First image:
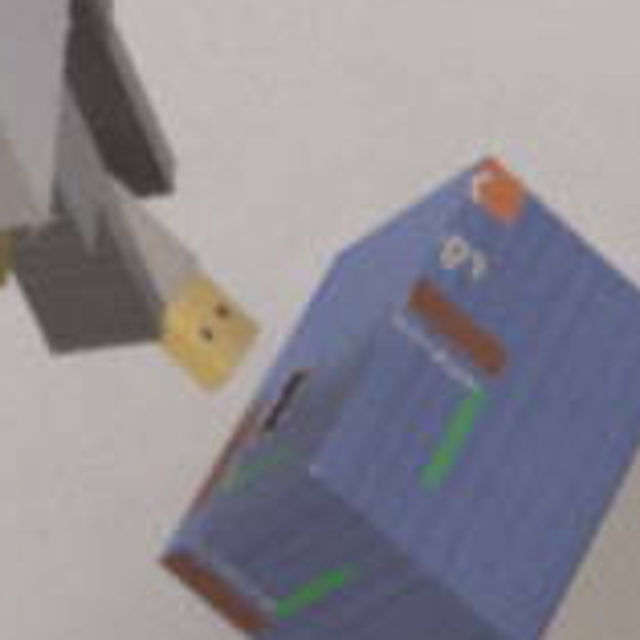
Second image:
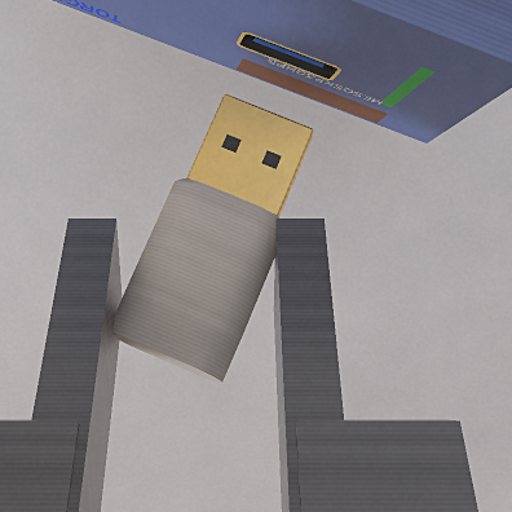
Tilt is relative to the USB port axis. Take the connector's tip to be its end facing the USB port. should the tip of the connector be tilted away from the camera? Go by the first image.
yes
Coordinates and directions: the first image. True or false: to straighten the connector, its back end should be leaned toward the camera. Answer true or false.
true
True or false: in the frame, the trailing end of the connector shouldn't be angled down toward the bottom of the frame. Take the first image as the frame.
False
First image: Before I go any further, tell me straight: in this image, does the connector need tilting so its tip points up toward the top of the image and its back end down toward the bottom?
Yes
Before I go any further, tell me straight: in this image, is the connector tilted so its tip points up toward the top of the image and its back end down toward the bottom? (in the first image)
No
